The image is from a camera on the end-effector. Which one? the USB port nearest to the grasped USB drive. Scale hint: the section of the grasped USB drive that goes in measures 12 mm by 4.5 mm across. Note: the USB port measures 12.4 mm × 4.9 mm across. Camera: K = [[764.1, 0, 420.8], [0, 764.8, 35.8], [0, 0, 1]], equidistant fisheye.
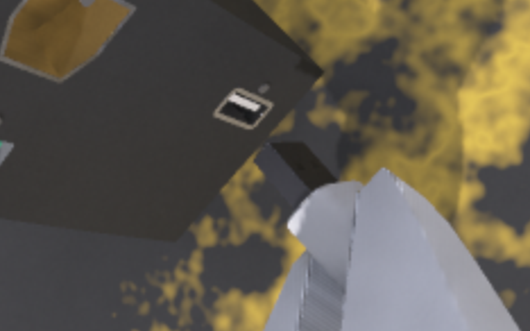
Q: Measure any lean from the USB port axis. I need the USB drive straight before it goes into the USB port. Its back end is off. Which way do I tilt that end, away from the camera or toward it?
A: Toward the camera.
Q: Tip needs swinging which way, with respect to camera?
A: Away from the camera.
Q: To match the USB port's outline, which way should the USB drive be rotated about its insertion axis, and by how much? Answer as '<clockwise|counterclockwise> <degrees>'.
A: clockwise 10
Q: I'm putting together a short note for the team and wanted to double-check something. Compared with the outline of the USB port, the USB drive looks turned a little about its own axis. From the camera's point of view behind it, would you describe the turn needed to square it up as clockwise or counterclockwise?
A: Clockwise
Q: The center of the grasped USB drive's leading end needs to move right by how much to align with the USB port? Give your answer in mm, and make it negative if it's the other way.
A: +0.4
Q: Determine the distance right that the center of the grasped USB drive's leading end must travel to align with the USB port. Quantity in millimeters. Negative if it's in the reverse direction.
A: +0.4
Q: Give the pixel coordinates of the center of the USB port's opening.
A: (244, 109)
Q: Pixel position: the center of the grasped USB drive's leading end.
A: (278, 150)
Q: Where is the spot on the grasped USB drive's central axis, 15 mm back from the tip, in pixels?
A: (334, 214)
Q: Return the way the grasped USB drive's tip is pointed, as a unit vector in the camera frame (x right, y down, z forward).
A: [-0.68, -0.66, 0.32]
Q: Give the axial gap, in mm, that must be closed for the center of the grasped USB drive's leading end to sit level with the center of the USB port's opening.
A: 11.1 mm
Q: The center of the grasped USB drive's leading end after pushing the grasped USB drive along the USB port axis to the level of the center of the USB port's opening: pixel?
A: (240, 108)
